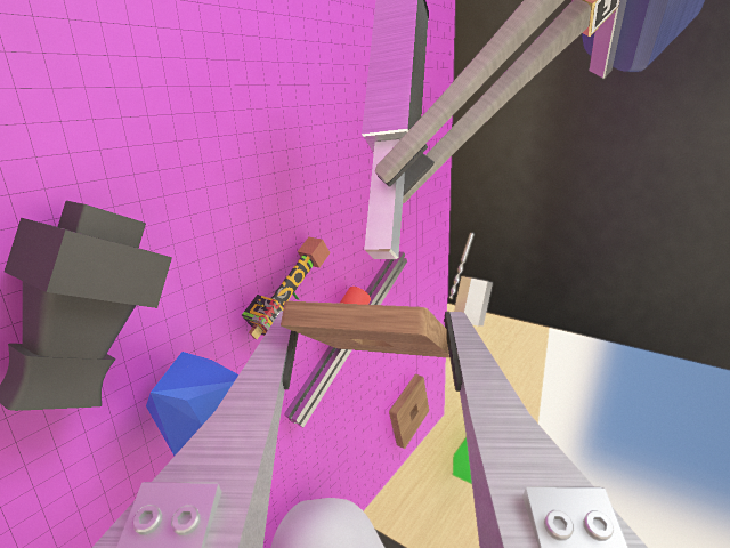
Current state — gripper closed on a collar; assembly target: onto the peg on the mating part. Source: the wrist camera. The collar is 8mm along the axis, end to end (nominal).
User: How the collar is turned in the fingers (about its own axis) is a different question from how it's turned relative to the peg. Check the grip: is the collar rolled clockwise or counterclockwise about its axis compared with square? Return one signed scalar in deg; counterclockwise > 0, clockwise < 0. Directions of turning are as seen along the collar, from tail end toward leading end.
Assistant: 19
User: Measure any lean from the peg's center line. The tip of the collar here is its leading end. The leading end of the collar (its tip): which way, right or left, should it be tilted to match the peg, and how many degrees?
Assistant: Left, 2°
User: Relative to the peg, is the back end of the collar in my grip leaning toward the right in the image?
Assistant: No
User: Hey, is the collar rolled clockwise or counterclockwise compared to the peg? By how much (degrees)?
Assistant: Counterclockwise, 1°
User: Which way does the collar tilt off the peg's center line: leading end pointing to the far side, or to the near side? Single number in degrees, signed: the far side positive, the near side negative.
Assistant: 1
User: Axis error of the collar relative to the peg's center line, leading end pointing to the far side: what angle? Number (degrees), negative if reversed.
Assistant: 1
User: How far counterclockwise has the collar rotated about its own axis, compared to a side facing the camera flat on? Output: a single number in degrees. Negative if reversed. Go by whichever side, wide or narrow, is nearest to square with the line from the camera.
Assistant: 20
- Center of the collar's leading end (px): [375, 320]
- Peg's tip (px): [381, 255]
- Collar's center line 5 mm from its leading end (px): [373, 334]
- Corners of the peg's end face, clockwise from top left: [366, 252], [389, 251], [395, 258], [374, 259]
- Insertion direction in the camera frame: [0.09, -0.96, 0.27]
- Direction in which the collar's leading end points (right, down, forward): [0.13, -0.95, 0.28]
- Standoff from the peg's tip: 23 mm
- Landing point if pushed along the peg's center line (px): [380, 256]
